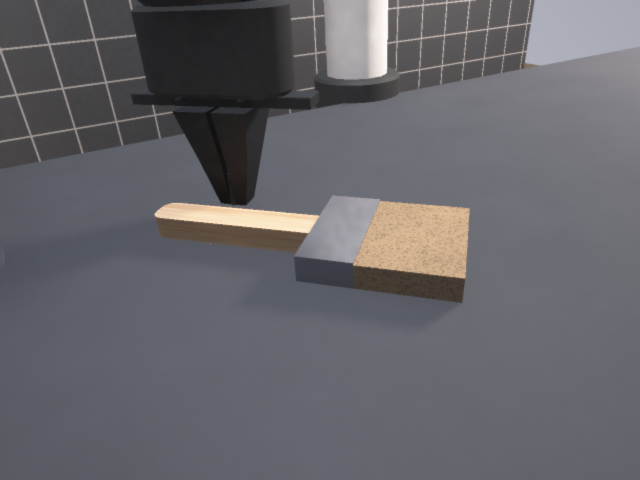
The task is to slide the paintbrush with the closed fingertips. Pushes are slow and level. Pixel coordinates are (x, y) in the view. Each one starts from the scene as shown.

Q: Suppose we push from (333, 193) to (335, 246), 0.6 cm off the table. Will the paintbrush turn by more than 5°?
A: No.

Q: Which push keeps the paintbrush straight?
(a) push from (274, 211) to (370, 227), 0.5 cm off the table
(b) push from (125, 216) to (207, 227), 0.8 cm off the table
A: (b)

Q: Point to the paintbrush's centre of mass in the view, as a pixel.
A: (335, 236)

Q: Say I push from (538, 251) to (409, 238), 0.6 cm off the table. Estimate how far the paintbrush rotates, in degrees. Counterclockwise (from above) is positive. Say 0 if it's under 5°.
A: 0

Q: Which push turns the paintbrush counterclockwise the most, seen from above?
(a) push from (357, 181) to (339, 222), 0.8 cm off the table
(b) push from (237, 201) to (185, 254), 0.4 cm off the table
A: (b)

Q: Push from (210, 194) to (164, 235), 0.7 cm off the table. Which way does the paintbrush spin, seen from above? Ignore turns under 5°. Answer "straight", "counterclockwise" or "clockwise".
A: counterclockwise

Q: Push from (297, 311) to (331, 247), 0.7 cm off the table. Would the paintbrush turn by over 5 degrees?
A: No

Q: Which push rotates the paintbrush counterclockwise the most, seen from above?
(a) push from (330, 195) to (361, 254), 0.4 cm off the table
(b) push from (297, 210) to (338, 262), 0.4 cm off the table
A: (b)
